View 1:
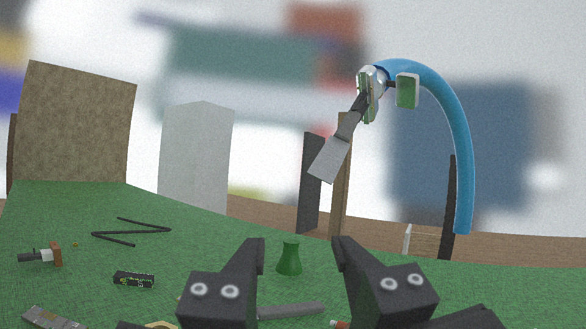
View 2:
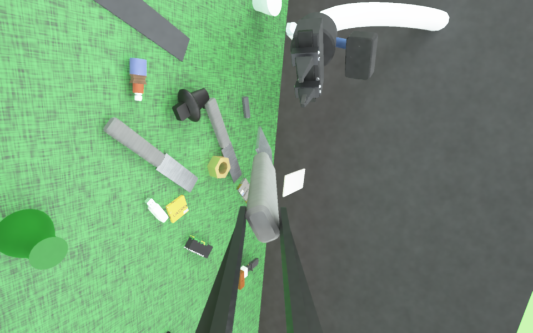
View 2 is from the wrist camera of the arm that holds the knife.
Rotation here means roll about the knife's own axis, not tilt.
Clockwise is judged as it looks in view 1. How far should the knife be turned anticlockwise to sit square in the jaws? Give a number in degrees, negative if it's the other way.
26
